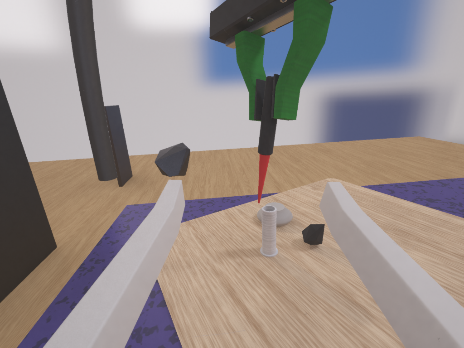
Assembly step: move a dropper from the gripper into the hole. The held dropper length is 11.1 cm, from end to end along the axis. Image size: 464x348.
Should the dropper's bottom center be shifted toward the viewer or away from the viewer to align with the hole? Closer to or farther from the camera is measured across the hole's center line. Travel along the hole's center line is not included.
Away
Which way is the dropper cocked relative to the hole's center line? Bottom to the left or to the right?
Left
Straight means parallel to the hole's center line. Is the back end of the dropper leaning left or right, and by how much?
Right, 7°
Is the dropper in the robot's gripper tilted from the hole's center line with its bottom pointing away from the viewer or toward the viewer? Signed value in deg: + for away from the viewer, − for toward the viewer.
3
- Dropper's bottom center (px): (258, 202)
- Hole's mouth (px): (269, 208)
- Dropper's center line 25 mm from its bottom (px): (261, 178)
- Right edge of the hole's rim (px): (275, 208)
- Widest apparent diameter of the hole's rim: 12 px
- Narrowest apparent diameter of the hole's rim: 5 px
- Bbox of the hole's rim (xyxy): [263, 205, 275, 211]
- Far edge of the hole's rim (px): (269, 205)
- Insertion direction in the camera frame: [0.05, 0.95, 0.32]
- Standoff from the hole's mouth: 1.13 cm
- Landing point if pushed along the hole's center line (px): (258, 213)
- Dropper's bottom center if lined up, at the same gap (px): (269, 198)
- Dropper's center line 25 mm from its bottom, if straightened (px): (258, 178)
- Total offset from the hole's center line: 1.48 cm
